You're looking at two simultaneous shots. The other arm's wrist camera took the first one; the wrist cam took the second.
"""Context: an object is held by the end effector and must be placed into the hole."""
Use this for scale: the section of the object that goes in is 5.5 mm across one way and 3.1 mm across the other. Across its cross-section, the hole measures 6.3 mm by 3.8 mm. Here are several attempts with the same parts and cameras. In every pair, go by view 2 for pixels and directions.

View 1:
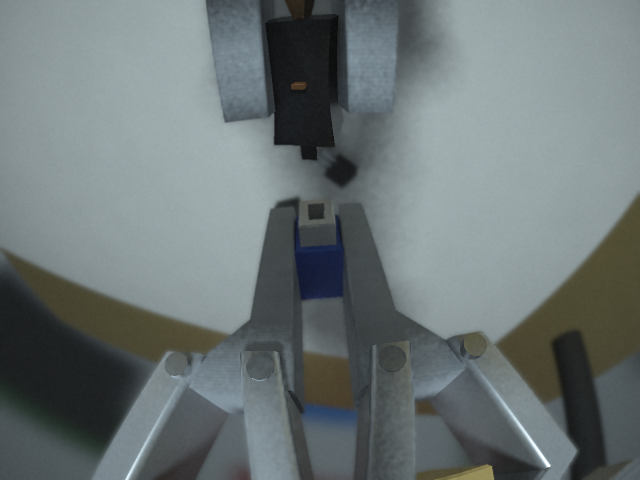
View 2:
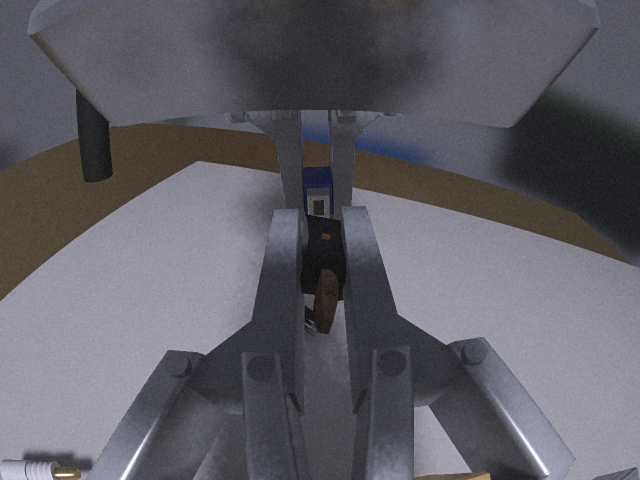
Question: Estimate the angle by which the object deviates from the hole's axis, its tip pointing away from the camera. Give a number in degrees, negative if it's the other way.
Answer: 6

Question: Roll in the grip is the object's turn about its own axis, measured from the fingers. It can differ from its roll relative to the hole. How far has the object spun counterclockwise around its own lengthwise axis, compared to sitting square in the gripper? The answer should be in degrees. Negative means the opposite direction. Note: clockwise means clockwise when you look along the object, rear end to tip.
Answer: -14

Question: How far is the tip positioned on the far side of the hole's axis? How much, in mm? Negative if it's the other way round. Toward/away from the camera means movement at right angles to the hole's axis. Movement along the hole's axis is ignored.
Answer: -1.5

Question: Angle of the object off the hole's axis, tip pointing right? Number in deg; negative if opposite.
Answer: -1
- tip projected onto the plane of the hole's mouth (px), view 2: [318, 204]

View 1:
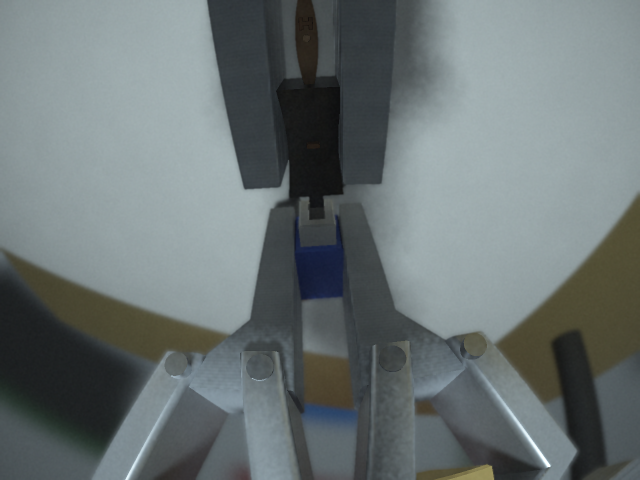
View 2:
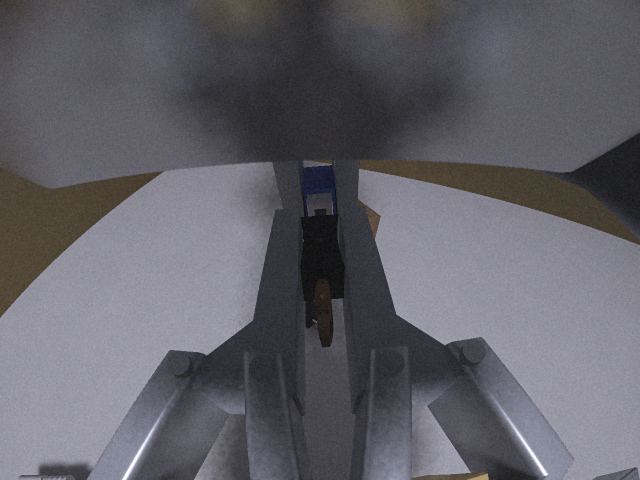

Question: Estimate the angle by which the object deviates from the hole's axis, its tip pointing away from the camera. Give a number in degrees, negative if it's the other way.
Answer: 0

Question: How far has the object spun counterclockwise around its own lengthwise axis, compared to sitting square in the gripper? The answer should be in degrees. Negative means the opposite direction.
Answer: 3

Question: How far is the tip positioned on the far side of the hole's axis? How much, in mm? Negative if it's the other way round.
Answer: -0.2

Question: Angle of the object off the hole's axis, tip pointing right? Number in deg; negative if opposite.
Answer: 0
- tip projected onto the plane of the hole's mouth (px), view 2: [320, 216]

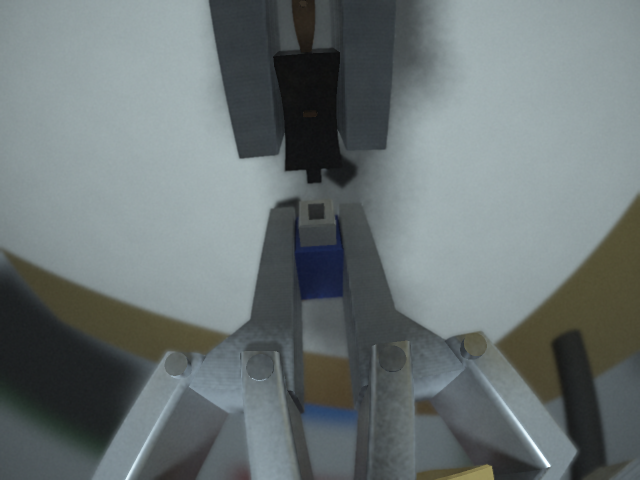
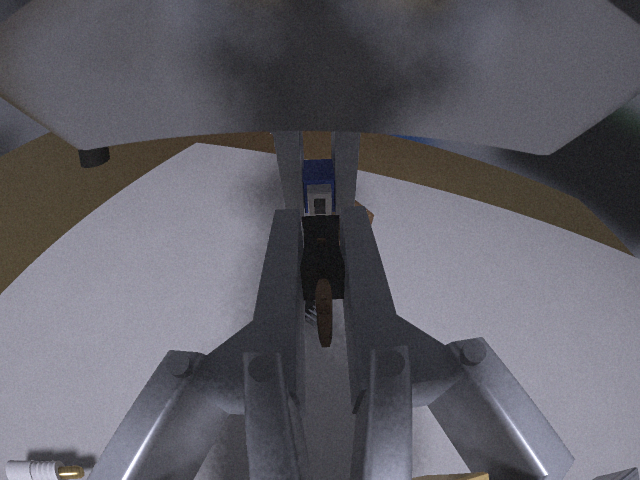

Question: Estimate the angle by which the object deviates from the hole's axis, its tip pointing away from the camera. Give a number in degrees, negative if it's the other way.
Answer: 0

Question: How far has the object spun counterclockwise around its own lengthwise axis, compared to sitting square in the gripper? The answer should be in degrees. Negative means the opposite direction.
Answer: 0

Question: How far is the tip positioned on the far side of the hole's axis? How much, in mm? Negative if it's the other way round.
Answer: 0.0

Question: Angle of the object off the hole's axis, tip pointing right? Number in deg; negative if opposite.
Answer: 0
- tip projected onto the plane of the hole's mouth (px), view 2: [319, 206]

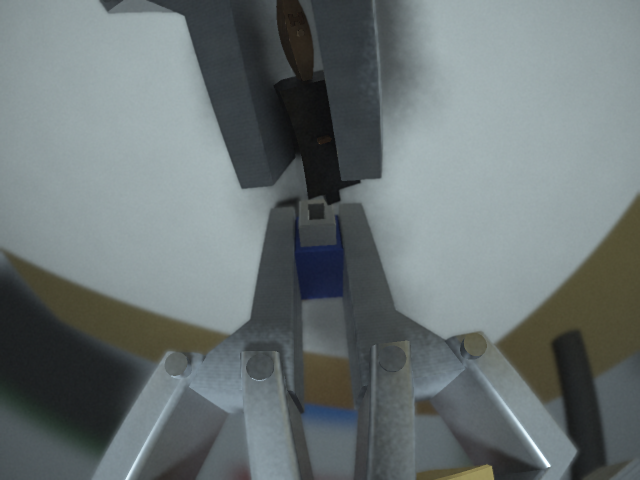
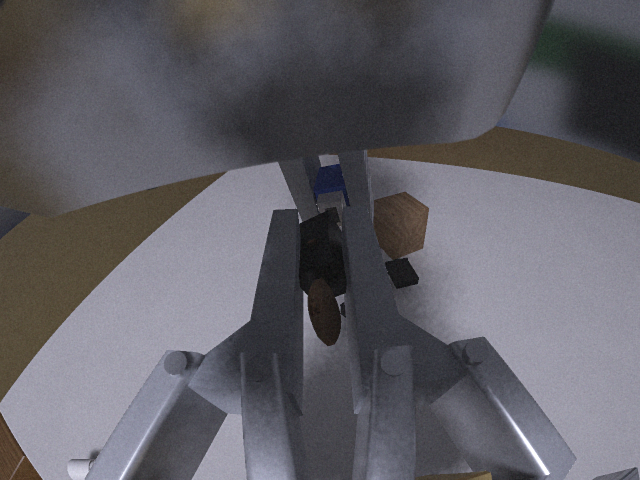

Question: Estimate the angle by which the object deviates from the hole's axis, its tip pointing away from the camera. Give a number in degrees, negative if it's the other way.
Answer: 3

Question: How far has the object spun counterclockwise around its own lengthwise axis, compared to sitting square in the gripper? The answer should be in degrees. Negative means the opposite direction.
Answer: 26

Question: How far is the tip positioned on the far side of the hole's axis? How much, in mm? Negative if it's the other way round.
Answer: 0.4

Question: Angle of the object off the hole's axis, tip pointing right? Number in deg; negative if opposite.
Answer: -8
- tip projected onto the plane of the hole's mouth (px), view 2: [321, 214]

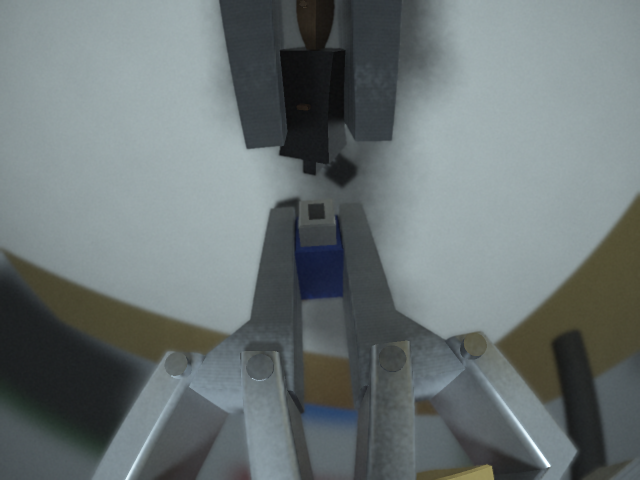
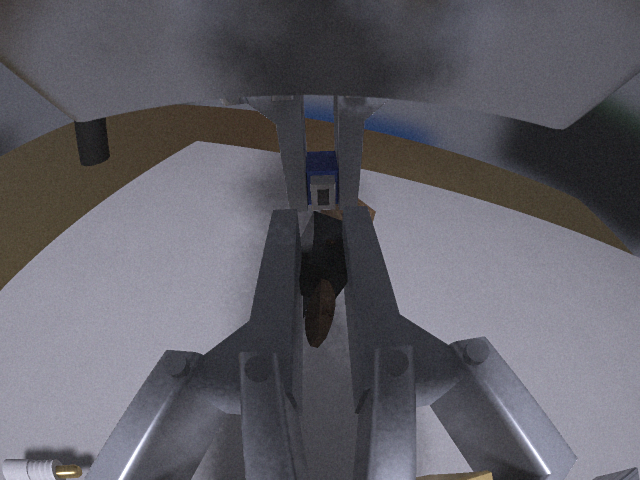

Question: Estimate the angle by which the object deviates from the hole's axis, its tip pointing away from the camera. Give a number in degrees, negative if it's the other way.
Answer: 0

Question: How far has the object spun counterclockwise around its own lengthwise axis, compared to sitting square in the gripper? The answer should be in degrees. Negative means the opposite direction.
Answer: -24

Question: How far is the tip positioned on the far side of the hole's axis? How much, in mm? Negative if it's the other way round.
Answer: 3.3

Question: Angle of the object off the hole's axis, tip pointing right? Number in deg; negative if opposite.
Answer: 4
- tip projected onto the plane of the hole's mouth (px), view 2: [323, 205]

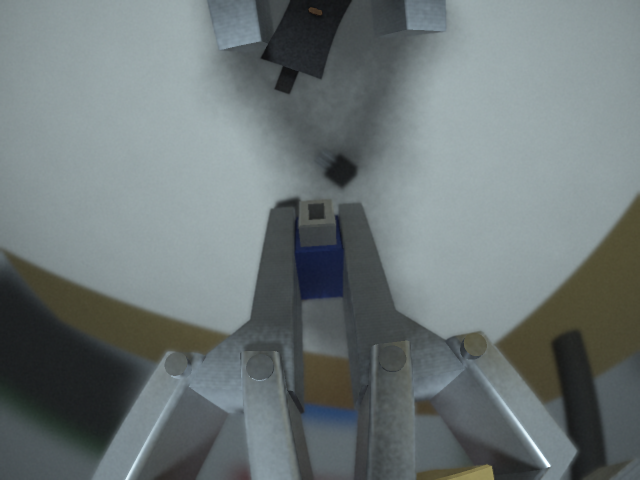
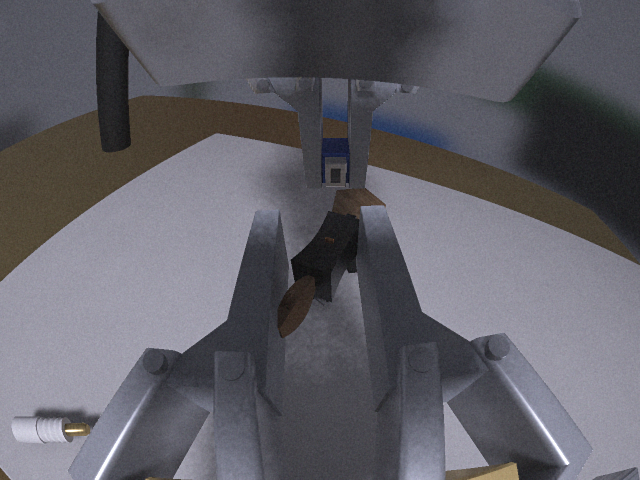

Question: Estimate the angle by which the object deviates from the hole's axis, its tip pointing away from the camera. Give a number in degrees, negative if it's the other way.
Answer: -3

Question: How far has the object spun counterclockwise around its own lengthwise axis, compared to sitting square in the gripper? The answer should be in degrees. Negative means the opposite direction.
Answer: 1

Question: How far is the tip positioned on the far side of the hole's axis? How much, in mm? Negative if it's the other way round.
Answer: 1.8

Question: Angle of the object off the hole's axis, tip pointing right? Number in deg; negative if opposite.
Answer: 25
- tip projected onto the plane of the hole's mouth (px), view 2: [348, 179]
